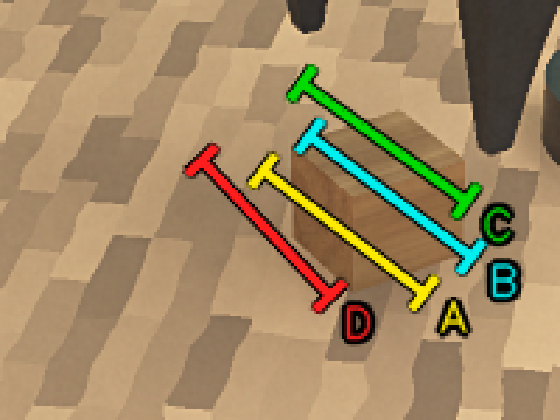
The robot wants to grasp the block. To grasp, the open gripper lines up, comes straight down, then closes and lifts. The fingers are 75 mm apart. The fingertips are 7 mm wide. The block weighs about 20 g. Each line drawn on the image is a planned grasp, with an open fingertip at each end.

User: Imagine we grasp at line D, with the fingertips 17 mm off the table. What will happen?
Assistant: The fingers miss it, and close on air.
